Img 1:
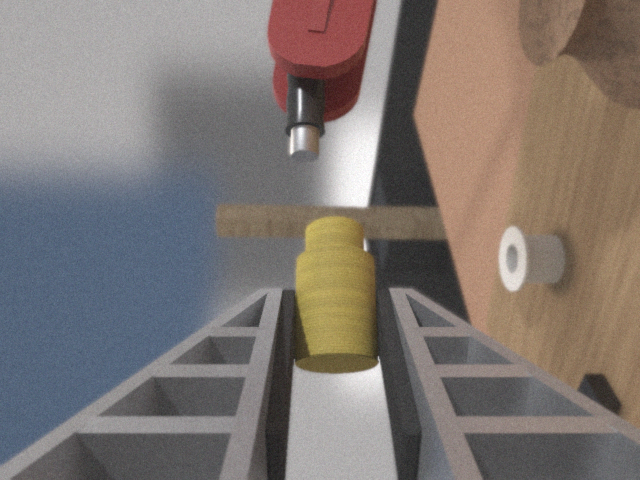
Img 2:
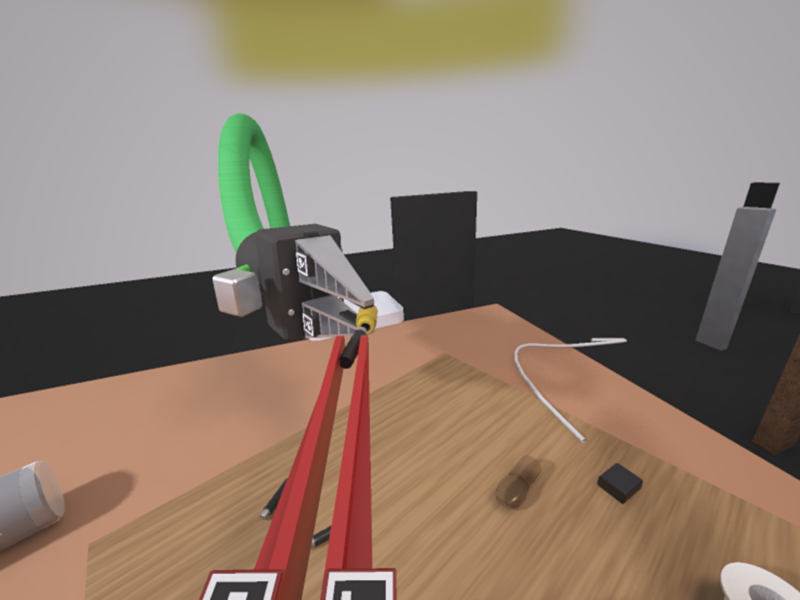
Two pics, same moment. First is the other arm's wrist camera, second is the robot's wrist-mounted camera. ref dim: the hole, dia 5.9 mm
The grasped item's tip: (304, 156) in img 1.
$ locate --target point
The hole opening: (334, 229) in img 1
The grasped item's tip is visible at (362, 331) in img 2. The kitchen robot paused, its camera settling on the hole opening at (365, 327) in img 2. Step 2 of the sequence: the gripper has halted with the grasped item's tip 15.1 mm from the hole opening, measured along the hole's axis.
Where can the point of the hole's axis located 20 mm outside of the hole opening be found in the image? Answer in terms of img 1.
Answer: (333, 136)

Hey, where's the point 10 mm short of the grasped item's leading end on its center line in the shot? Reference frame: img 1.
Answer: (305, 108)

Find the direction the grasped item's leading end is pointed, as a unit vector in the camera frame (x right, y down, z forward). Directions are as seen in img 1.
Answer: [-0.01, 0.96, -0.28]

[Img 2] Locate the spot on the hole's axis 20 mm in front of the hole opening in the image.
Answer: (362, 343)

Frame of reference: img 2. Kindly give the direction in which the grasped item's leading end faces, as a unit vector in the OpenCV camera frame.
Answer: [0.15, -0.39, 0.91]

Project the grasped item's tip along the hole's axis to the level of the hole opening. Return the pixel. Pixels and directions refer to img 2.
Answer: (364, 319)

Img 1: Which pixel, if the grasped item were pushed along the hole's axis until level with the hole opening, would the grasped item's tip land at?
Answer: (303, 227)

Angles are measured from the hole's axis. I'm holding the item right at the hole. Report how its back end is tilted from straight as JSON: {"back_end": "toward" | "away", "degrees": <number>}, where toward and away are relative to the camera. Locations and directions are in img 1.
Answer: {"back_end": "toward", "degrees": 9.6}

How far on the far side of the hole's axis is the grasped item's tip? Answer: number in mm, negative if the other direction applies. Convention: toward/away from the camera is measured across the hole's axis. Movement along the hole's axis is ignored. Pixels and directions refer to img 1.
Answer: -1

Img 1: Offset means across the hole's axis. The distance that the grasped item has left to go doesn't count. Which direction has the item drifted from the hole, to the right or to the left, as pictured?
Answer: It has drifted to the left.

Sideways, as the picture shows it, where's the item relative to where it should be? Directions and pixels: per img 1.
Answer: Too far left

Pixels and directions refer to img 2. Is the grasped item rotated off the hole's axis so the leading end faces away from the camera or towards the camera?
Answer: Towards
